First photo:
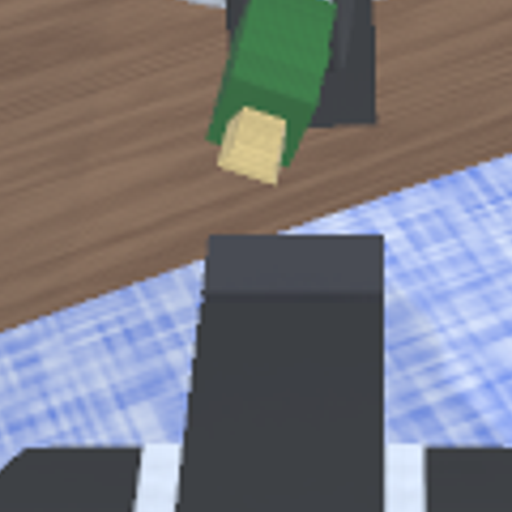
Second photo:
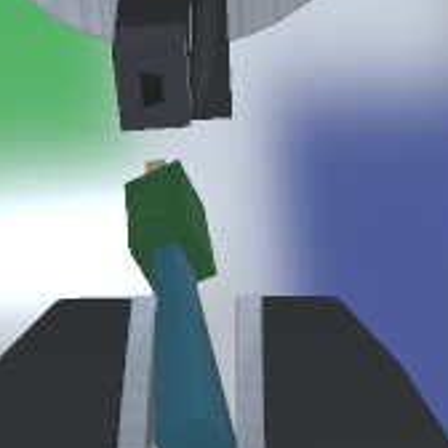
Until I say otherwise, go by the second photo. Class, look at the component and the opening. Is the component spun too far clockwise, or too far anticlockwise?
anticlockwise
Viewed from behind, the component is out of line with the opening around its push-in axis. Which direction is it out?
Counterclockwise
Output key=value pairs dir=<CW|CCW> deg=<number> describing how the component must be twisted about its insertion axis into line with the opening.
dir=CW deg=21
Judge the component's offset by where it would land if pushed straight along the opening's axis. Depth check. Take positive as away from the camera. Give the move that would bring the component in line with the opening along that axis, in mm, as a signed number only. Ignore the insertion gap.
-3.6
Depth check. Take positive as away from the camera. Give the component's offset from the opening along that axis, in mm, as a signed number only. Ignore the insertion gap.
+3.6
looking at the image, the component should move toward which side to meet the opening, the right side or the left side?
the left side
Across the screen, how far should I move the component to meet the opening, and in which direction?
1.4 mm to the left
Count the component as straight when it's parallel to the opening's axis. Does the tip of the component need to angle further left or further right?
Further right
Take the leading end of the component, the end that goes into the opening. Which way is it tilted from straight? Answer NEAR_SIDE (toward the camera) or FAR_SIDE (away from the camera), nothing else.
FAR_SIDE
